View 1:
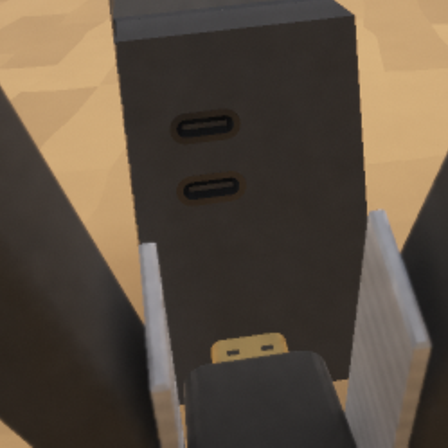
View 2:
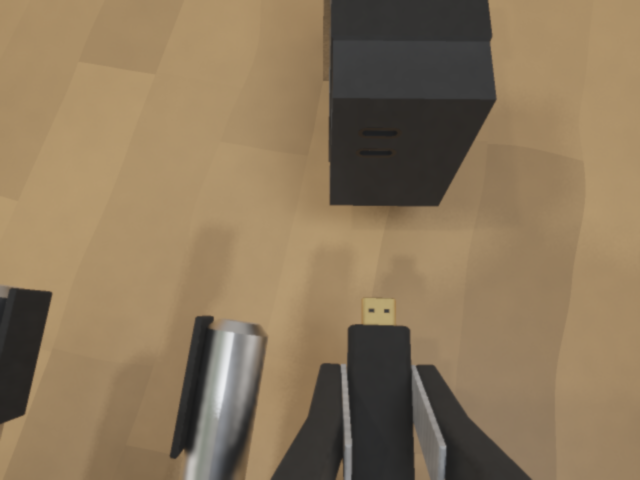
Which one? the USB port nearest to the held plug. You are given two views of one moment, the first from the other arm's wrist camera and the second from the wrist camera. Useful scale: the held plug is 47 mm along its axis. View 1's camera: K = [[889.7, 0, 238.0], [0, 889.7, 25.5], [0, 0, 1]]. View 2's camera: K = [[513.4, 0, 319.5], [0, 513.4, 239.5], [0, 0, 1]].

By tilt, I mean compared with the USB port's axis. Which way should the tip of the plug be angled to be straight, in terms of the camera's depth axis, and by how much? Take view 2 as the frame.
Toward the camera, 4°

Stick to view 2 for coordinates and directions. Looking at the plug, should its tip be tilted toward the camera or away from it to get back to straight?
toward

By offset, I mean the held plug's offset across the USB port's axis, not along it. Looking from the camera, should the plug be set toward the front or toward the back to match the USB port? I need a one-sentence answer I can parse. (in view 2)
It should be set toward the front.

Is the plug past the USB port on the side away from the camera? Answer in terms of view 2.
Yes
